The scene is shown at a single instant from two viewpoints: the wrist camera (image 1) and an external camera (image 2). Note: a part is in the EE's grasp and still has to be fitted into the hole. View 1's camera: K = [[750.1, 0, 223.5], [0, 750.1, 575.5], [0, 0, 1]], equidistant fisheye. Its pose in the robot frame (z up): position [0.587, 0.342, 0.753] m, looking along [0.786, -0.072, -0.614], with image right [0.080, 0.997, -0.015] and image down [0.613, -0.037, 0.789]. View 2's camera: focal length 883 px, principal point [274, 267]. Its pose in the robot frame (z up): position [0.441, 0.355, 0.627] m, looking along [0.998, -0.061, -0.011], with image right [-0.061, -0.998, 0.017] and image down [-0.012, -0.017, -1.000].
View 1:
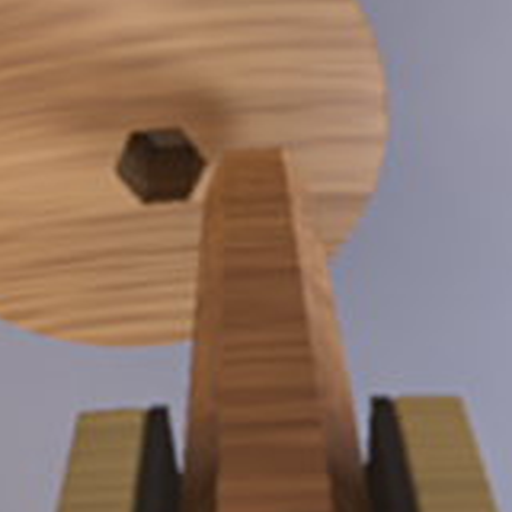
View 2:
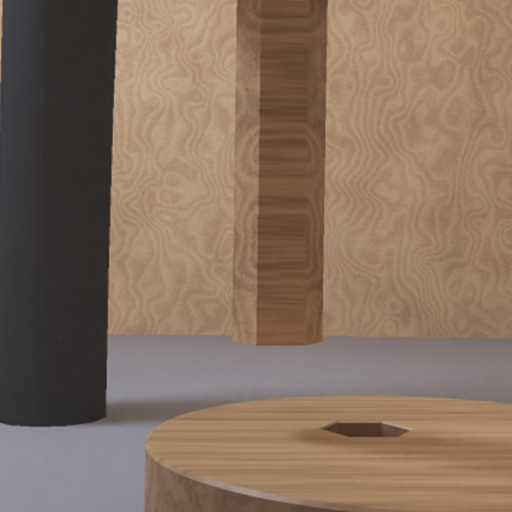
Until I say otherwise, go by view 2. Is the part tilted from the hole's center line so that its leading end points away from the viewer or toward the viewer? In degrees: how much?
0°
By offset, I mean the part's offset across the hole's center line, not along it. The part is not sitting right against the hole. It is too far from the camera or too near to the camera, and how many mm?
Too near to the camera, by 3 mm.
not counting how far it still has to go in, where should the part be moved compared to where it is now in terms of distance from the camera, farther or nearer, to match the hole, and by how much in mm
farther, 3 mm
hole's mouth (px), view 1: [160, 167]
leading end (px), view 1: [257, 190]
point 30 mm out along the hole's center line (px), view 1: [146, 220]
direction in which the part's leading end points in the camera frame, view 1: [0.01, -0.79, 0.62]
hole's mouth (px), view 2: [366, 428]
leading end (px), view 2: [277, 341]
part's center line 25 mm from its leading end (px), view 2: [278, 235]
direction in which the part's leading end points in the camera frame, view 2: [-0.01, 1.00, 0.01]
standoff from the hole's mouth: 21 mm
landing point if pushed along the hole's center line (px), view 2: [275, 428]
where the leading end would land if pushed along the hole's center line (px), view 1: [255, 156]
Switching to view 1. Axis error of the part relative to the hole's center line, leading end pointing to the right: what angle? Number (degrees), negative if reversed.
0
